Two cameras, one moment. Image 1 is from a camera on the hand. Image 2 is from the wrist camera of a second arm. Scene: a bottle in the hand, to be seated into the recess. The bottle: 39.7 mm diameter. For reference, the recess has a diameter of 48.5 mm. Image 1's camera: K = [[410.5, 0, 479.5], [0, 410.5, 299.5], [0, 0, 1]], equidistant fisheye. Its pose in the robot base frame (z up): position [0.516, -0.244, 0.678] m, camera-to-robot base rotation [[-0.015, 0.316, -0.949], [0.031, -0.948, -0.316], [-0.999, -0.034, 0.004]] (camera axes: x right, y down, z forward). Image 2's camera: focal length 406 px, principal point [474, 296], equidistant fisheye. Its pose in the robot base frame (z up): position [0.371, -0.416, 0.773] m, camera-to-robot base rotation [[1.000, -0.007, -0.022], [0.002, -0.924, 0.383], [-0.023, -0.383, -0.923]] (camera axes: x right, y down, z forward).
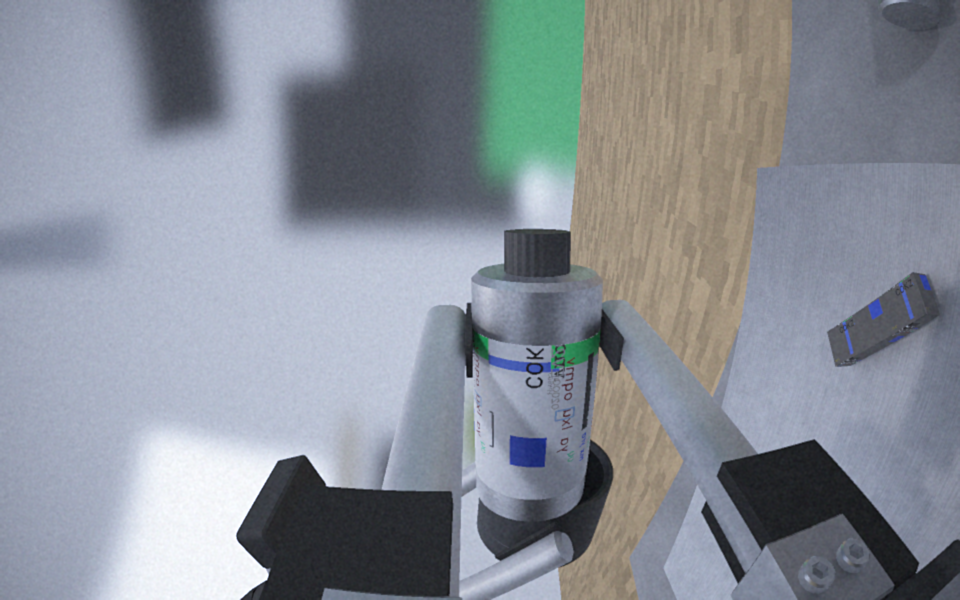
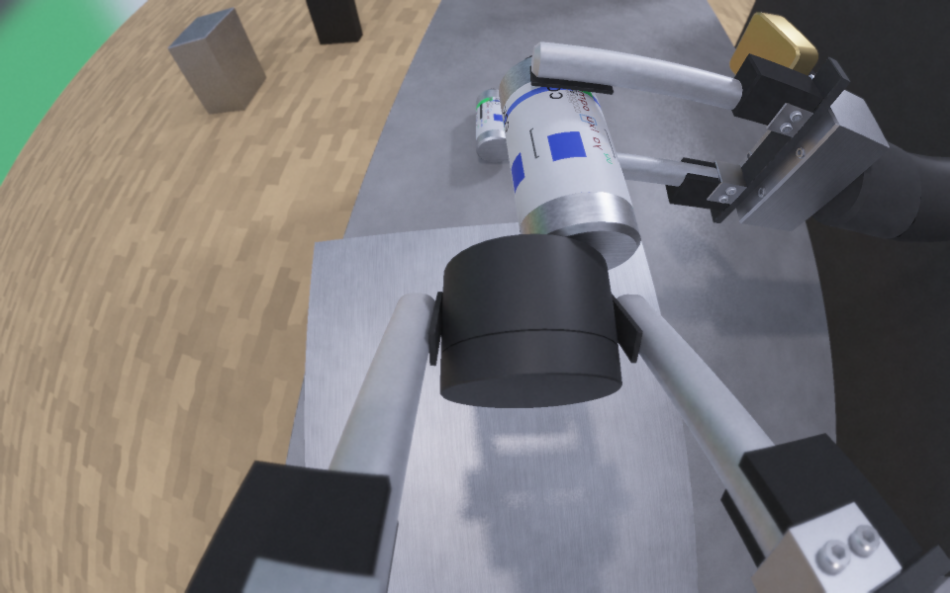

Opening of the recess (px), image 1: [548, 463]
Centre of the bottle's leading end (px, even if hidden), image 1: [529, 489]
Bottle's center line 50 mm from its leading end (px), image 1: [535, 369]
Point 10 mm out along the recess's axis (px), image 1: [552, 445]
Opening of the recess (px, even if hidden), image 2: [525, 278]
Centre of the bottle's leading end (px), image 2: [584, 257]
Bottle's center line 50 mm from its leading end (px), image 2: [558, 140]
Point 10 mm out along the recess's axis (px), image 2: [524, 253]
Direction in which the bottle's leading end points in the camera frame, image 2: [0.07, 0.94, -0.34]
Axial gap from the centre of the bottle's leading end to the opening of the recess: 2.8 mm
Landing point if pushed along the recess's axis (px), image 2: [585, 264]
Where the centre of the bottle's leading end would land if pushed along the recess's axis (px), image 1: [528, 494]
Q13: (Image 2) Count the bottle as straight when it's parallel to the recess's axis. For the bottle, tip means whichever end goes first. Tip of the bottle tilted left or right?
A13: Right
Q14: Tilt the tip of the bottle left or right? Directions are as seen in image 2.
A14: Left
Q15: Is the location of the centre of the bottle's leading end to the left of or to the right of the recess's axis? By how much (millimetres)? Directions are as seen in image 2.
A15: Right, 20.2 mm
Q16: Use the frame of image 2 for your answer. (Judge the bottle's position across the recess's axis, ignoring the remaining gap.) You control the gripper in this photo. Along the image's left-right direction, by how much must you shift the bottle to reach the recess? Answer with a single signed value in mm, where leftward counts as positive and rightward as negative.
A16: +20.2 mm
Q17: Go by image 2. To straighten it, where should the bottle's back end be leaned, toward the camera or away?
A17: It should be leaned away from the camera.
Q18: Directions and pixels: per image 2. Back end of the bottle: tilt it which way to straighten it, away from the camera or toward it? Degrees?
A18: Away from the camera, 5°
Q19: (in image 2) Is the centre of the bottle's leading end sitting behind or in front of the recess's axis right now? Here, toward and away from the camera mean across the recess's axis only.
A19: In front
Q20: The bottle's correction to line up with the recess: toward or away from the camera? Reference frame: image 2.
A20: Away
